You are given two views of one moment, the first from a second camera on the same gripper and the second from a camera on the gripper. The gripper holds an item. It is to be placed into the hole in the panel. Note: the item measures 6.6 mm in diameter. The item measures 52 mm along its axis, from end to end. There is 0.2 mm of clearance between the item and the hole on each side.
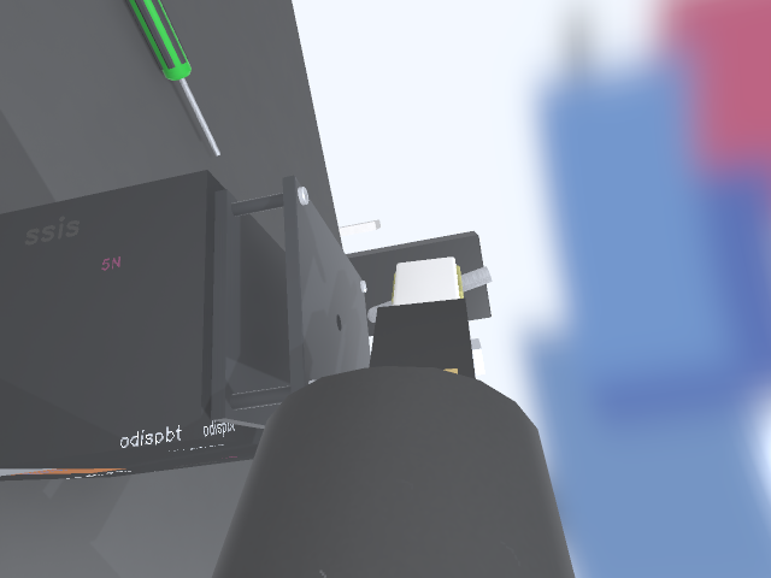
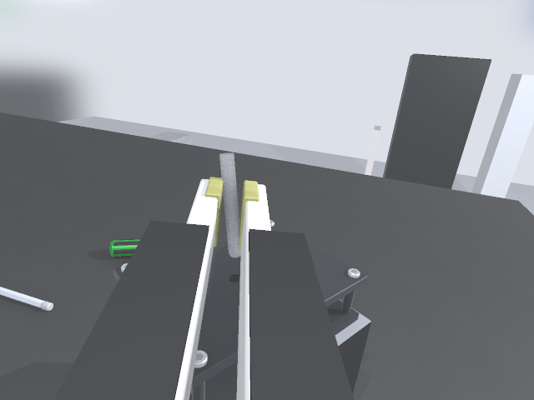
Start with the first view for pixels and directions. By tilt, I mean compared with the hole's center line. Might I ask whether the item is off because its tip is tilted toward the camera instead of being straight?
Yes
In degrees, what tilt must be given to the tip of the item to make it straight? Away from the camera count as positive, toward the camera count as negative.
+2°
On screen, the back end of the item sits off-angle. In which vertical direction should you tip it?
Down
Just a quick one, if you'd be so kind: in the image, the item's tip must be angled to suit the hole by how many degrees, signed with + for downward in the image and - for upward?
-10°
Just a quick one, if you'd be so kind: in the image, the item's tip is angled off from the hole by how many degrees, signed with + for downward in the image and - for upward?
+10°
